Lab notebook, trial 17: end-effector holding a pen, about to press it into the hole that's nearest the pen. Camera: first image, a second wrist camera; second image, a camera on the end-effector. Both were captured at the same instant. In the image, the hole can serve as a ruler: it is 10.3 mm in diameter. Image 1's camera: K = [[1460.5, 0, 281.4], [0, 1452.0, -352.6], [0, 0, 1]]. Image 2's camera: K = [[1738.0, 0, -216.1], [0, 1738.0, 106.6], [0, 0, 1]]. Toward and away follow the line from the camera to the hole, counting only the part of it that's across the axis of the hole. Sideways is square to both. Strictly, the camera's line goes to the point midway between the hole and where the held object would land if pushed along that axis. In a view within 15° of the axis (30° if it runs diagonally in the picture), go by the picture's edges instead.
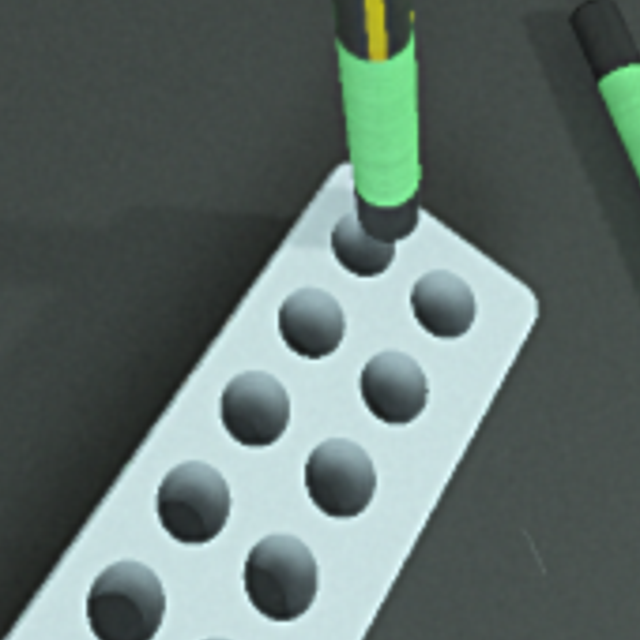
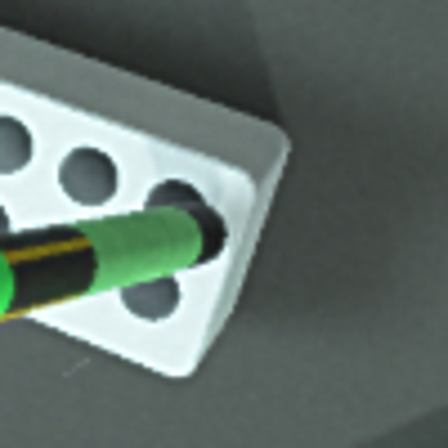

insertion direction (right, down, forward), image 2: [0.45, -0.25, 0.86]
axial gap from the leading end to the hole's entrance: 0.36 cm
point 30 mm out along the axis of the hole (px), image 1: [409, 167]
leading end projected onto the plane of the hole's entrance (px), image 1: [383, 222]
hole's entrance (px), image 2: [175, 210]
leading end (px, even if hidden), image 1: [388, 213]
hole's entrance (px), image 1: [363, 243]
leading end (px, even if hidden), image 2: [197, 233]
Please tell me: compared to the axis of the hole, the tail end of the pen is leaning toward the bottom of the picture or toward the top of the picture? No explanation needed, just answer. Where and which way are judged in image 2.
up
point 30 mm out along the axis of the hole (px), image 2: [122, 274]
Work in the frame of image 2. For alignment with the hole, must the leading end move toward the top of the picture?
yes
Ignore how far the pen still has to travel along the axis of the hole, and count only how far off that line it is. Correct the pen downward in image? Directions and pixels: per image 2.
No
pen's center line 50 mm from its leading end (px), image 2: [86, 257]
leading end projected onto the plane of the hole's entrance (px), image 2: [203, 226]
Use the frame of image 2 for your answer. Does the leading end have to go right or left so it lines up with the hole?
left
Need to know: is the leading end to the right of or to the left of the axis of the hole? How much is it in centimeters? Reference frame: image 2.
right, 0.45 cm
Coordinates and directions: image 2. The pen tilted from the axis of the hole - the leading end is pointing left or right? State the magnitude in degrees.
right, 4°
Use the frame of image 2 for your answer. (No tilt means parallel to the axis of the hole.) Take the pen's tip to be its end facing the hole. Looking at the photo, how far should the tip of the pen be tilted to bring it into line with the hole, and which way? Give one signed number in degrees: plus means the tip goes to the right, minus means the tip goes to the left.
-4°
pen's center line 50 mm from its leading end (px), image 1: [377, 62]
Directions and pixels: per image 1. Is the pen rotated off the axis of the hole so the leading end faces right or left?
right
